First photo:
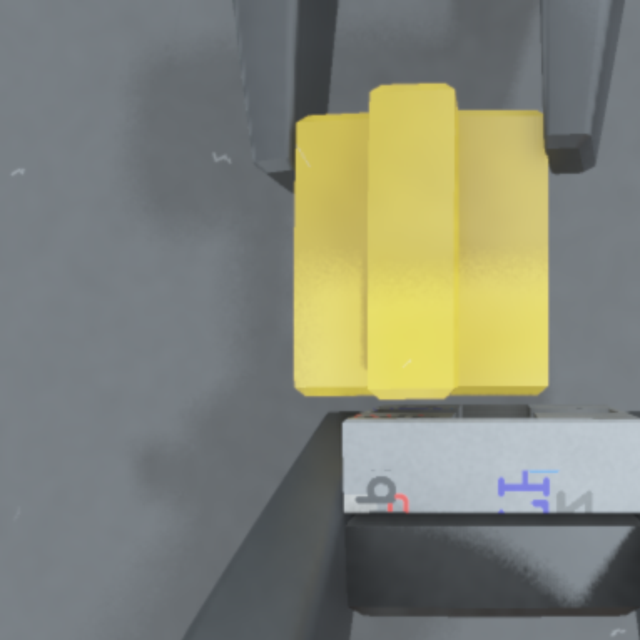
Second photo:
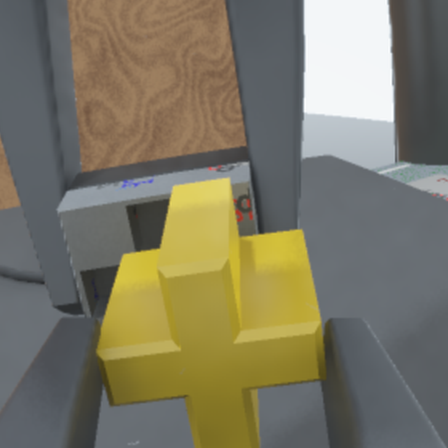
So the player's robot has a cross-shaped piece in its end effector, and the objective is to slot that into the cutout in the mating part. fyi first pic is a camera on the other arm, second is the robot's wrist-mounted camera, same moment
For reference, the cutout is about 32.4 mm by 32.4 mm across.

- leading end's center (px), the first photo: [423, 393]
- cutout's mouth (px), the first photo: [494, 410]
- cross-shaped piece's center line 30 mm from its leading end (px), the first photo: [423, 168]
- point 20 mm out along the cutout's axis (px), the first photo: [494, 262]
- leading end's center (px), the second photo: [216, 263]
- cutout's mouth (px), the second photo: [169, 282]
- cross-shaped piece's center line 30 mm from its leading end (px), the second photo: [212, 345]
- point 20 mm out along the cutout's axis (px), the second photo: [161, 334]
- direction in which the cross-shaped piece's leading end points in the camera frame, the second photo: [0.04, -0.54, 0.84]
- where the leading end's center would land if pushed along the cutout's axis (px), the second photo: [216, 258]
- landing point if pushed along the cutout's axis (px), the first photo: [423, 411]
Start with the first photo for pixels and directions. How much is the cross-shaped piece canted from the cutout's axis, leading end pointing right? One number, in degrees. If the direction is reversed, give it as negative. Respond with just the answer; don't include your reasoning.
0
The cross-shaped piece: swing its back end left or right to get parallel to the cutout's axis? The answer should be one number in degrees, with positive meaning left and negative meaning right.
0
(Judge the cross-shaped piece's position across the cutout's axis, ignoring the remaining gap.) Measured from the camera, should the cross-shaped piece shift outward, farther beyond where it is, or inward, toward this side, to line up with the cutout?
Outward
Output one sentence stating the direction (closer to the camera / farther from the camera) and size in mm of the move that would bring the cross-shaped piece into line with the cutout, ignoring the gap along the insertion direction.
Move it 3 mm farther from the camera.
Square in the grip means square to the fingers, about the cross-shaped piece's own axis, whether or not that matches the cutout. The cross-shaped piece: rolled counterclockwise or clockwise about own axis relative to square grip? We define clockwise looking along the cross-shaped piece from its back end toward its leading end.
counterclockwise
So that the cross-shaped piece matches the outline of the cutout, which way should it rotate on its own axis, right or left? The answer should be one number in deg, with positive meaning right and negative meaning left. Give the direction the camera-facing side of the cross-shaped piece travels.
0
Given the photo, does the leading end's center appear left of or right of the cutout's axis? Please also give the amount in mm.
left, 9 mm
